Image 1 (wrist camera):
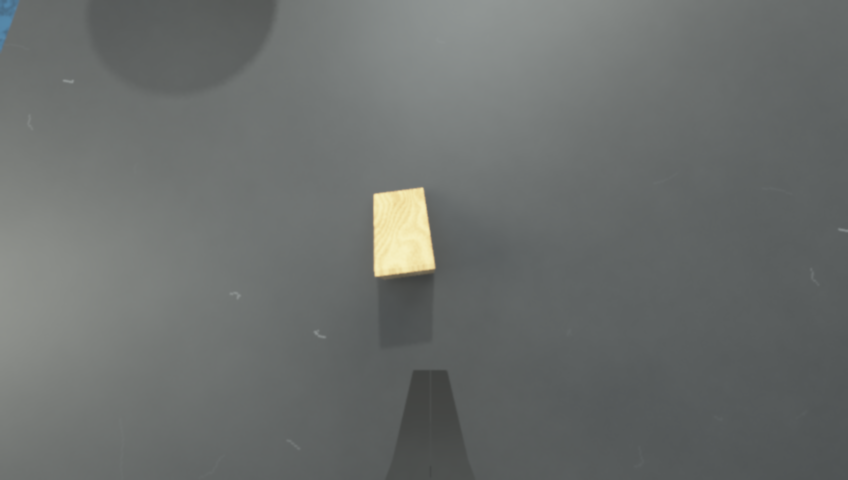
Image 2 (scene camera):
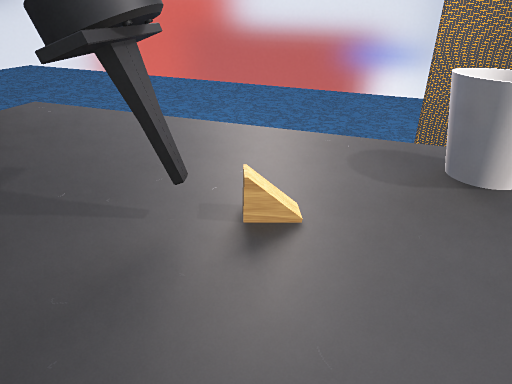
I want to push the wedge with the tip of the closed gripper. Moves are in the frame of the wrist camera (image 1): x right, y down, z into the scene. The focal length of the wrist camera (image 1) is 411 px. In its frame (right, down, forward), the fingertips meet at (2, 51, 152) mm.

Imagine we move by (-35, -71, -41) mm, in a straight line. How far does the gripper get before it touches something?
All the way
